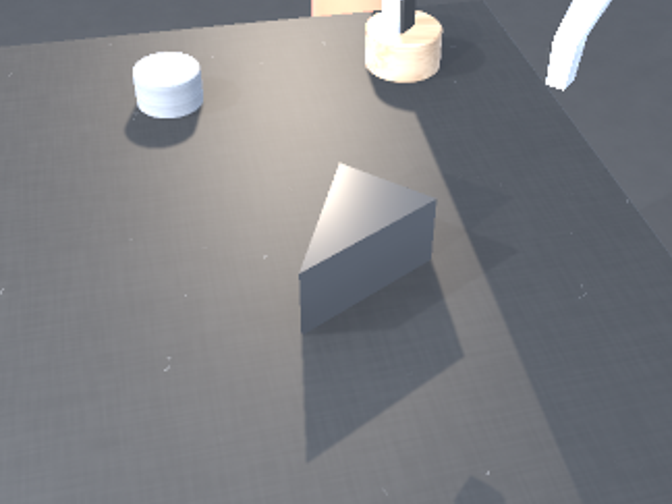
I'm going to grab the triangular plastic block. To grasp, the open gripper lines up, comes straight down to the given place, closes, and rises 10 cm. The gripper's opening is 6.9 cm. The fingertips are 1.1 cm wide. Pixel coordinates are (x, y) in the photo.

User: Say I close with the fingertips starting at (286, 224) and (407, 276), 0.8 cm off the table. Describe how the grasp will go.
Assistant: It's held firmly, and lifts cleanly.
